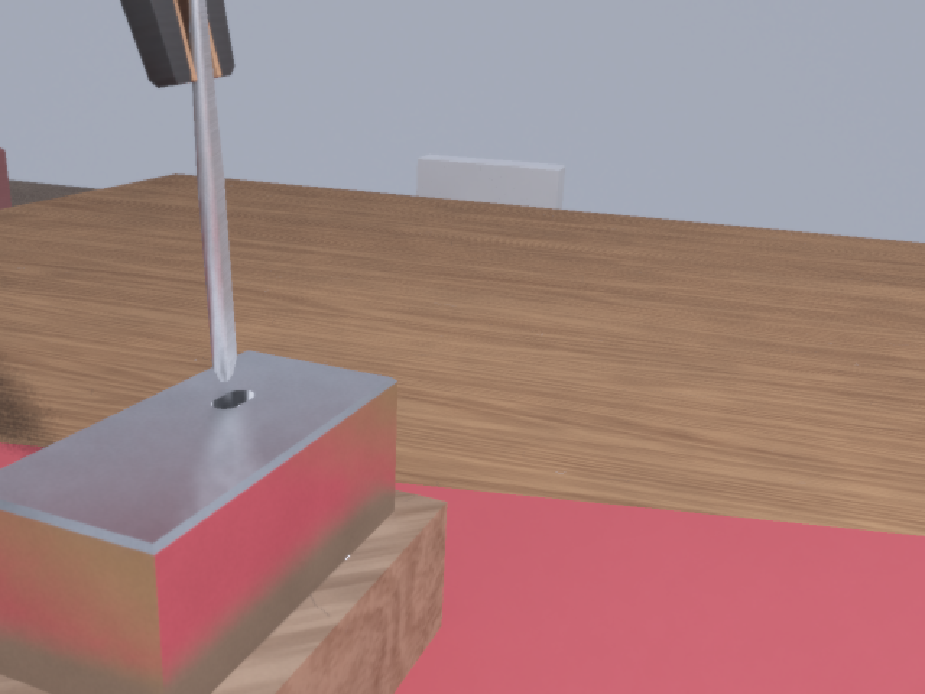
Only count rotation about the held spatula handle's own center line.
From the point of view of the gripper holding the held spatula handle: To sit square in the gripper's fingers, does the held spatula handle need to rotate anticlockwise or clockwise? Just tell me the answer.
Clockwise

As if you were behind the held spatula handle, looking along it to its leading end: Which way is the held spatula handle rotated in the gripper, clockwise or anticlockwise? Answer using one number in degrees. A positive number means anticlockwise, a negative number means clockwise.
20
